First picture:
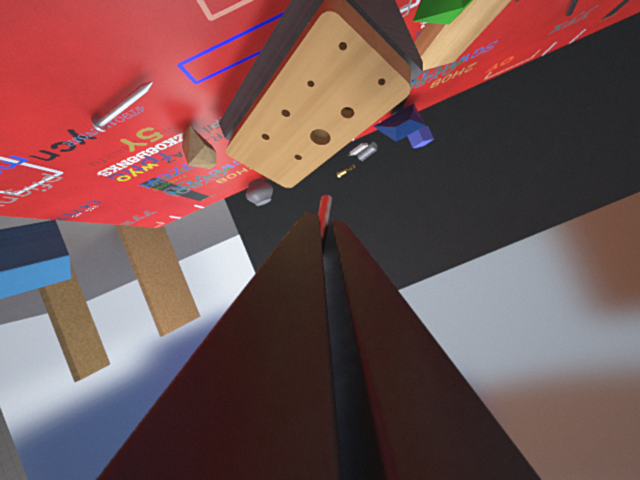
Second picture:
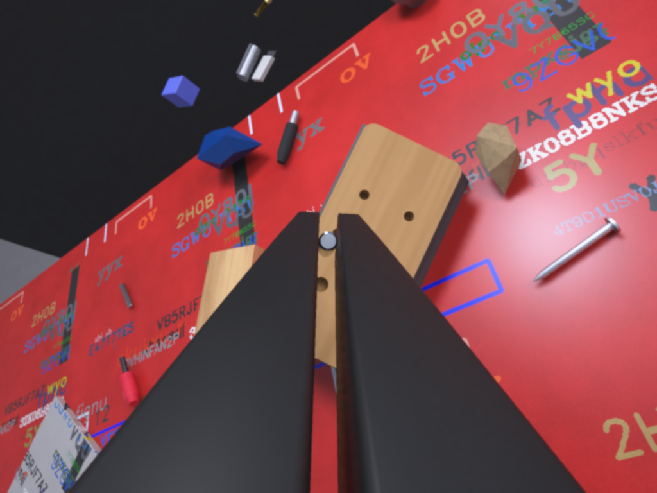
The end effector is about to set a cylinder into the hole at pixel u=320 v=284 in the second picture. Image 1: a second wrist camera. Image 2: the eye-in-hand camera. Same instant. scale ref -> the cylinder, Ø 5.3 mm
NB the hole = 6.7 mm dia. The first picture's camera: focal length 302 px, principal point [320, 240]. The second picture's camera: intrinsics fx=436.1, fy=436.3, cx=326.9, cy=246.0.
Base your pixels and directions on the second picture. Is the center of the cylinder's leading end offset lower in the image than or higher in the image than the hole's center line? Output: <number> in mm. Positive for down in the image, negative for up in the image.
-12.0

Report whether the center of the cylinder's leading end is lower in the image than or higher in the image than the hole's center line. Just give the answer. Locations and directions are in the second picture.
Higher

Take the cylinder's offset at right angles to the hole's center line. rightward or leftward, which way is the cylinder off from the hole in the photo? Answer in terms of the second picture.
rightward

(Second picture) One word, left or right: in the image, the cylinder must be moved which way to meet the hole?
left
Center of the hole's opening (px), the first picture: [347, 112]
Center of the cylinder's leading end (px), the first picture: [327, 197]
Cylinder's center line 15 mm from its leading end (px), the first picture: [322, 226]
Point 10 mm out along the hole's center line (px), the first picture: [345, 127]
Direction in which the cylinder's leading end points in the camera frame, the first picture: [0.16, -0.88, 0.45]
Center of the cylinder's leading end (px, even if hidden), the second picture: [325, 249]
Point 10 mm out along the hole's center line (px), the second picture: [321, 284]
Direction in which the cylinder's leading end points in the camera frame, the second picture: [-0.03, 0.08, 1.00]
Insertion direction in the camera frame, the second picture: [-0.03, 0.08, 1.00]
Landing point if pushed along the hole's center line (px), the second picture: [323, 256]
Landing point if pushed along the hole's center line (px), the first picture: [339, 130]

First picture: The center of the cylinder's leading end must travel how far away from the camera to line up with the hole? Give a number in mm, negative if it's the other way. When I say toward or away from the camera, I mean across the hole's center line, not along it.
-11.8
